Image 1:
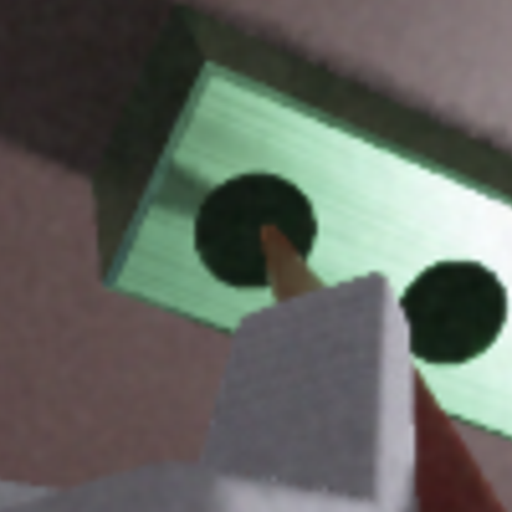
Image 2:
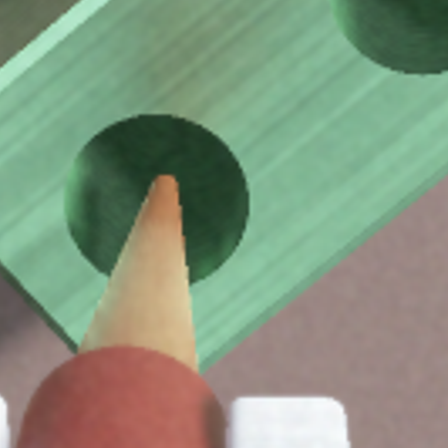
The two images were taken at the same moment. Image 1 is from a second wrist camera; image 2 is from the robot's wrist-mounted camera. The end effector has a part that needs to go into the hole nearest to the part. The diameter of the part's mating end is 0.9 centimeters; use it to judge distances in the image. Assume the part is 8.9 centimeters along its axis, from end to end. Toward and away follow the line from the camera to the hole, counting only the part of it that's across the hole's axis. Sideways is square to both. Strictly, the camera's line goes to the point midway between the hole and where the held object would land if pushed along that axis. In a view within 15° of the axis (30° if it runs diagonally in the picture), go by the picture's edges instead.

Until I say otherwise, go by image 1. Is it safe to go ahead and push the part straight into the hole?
Yes. It's lined up and straight, so guide it straight in.
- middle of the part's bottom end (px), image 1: (269, 232)
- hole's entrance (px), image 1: (255, 232)
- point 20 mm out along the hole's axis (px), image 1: (286, 300)
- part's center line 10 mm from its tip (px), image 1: (284, 263)
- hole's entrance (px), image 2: (156, 203)
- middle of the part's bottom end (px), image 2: (164, 186)
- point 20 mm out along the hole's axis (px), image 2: (138, 312)
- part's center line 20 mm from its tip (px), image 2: (147, 294)
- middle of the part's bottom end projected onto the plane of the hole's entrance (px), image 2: (164, 185)
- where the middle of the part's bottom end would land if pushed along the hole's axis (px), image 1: (269, 231)
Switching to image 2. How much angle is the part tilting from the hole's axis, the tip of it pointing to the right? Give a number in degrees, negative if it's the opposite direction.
0
